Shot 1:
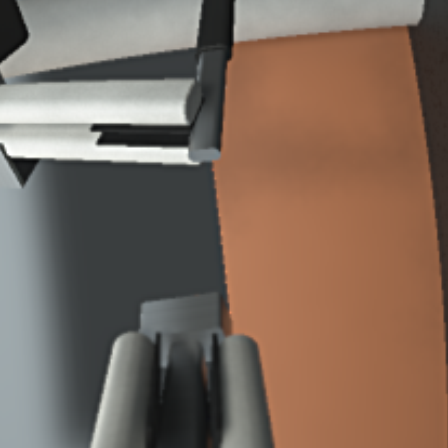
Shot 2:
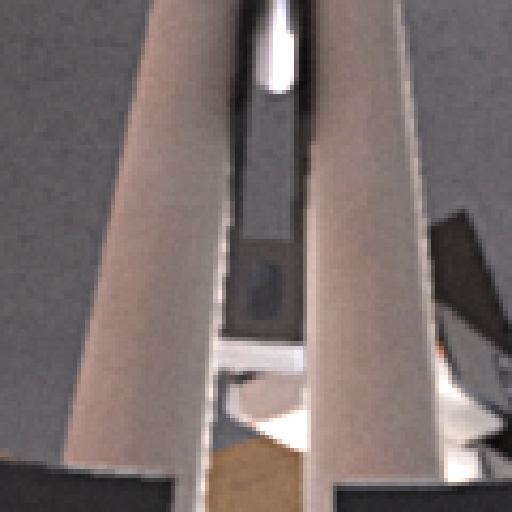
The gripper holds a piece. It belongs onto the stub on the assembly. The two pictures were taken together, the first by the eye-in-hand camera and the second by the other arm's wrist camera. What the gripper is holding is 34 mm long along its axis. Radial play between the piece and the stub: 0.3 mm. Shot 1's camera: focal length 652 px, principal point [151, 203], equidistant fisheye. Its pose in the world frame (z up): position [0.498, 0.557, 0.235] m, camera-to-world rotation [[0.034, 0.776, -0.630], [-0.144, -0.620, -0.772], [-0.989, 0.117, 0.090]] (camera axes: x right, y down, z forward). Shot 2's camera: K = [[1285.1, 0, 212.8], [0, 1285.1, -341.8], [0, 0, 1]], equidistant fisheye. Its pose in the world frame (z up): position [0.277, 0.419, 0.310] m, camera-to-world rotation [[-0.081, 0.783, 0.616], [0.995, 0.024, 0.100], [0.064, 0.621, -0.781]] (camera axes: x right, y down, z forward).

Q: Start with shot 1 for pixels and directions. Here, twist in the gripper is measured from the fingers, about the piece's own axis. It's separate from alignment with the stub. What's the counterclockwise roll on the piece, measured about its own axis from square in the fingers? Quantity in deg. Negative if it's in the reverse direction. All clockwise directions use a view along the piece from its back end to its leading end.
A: +16

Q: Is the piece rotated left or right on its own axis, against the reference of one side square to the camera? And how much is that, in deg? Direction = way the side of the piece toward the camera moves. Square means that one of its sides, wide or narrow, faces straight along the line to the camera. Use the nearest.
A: 16° left

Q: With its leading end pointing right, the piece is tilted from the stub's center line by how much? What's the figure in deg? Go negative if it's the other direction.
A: -4

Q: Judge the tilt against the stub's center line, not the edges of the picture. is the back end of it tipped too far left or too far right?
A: right
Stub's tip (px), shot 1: [204, 155]
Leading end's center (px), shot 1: [188, 312]
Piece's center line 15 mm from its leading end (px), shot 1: [186, 378]
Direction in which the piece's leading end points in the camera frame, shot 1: [0.05, -0.72, 0.69]
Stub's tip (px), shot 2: [274, 59]
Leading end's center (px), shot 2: [264, 290]
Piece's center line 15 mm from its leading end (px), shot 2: [262, 338]
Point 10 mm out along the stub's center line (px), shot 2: [272, 119]
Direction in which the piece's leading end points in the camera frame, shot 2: [-0.01, -0.83, -0.56]
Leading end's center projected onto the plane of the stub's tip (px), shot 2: [274, 58]
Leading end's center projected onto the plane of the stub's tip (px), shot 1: [204, 155]

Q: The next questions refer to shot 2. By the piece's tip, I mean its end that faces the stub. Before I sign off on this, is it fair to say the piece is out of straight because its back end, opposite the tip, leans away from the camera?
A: Yes

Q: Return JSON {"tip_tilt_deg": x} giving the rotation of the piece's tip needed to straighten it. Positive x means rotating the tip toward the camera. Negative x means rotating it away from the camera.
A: {"tip_tilt_deg": -4}
